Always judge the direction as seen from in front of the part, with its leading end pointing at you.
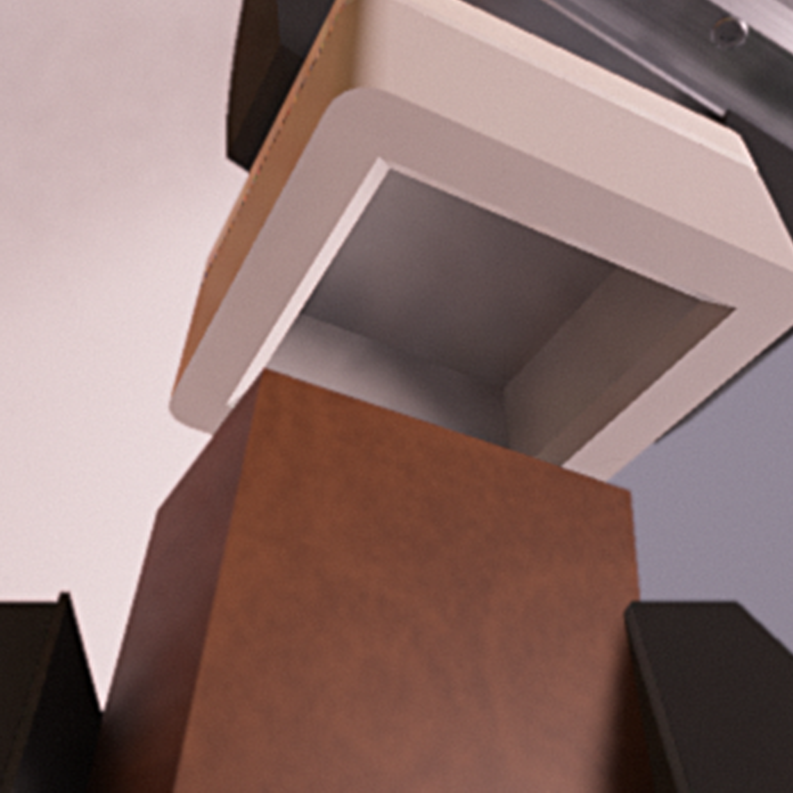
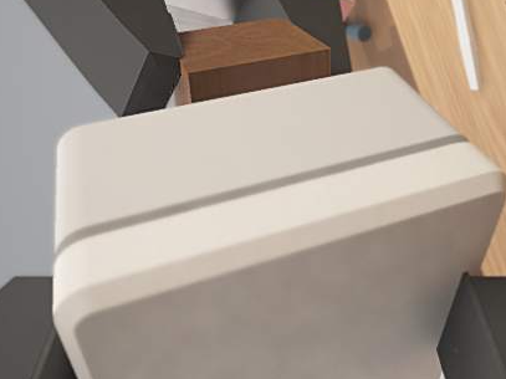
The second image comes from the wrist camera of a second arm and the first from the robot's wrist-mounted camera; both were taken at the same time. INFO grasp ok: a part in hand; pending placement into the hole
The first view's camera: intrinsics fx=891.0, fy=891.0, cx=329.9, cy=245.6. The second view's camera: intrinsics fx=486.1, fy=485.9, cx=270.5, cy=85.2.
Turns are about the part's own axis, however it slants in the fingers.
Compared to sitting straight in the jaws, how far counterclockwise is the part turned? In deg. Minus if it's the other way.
24
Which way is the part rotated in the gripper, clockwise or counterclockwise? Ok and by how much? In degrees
counterclockwise, 24°
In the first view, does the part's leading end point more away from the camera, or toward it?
away
